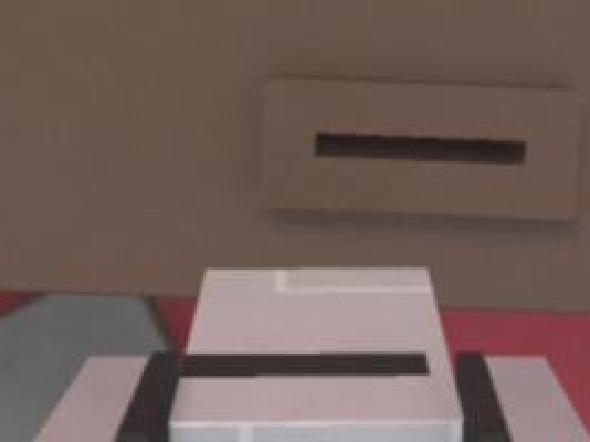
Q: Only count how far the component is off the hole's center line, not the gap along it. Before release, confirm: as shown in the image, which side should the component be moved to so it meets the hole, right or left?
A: Right

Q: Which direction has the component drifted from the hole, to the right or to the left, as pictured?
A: It has drifted to the left.

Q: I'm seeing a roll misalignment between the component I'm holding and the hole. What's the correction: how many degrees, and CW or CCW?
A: 2.4° CW

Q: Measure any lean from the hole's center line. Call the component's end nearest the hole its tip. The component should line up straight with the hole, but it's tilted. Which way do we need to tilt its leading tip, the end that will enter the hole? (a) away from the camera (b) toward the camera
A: a

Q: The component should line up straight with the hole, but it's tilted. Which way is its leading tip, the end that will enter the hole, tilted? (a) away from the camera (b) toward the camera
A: b

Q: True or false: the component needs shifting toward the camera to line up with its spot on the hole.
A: True

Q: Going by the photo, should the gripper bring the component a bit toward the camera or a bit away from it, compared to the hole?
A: A bit toward the camera, 10 mm.
